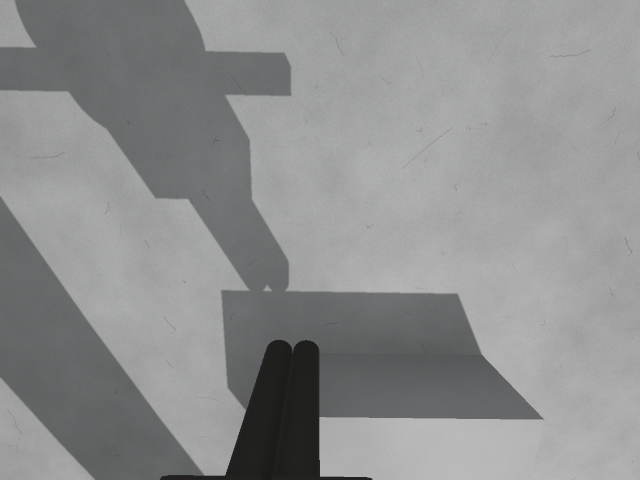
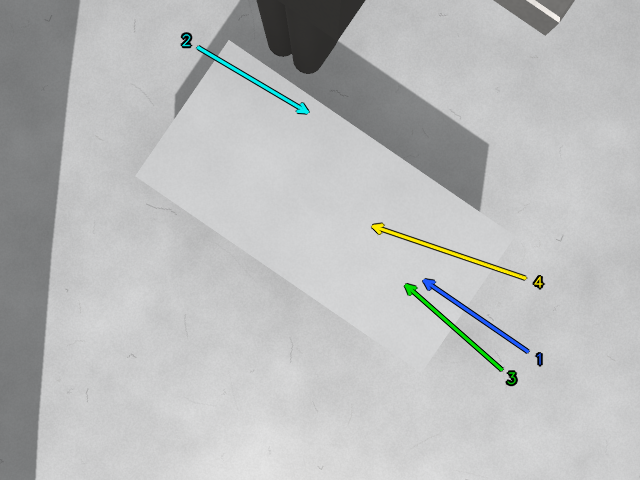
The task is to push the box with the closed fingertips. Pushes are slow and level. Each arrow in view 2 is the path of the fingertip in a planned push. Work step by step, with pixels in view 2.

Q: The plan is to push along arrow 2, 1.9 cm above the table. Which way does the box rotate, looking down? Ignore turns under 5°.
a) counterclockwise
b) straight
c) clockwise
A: Center of mass: (324, 210)
Path: (198, 47) to (306, 111)
Looking along the push, its line passes 3.0 cm left of the center of mass.
Pushing on the left turns it clockwise.
Answer: c
